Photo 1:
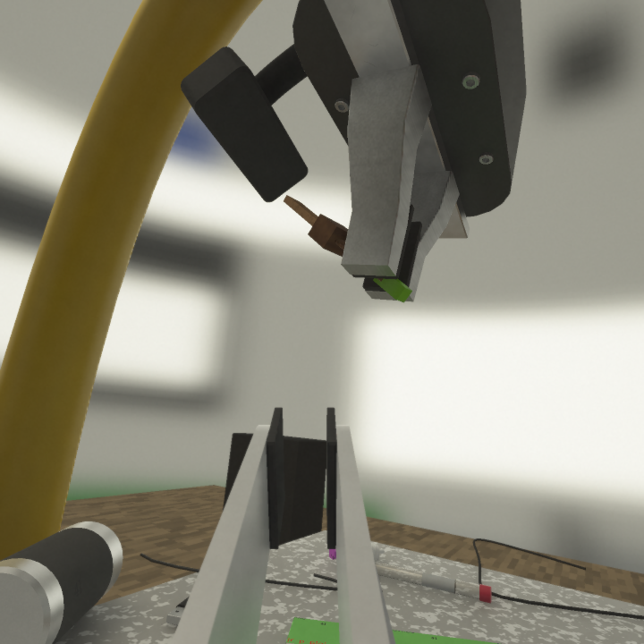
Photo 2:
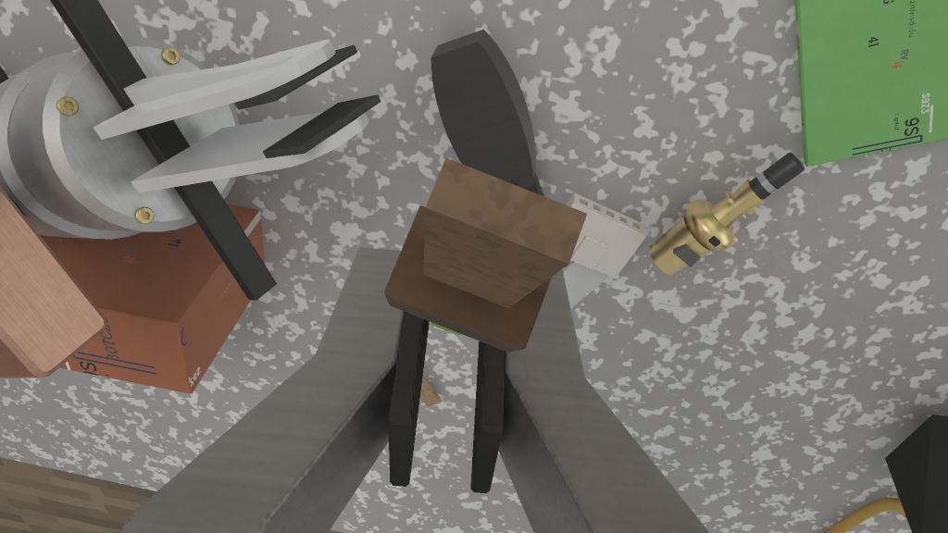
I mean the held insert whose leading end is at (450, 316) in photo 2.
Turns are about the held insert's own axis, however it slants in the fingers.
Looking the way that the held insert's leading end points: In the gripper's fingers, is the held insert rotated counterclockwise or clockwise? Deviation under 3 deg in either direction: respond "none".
clockwise

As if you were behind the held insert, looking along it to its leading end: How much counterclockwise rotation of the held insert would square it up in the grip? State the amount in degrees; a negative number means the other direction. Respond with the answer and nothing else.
16

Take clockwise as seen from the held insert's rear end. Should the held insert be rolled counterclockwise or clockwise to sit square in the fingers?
counterclockwise

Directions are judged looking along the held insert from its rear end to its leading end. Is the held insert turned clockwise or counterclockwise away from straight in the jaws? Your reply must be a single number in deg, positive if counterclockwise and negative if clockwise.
-16
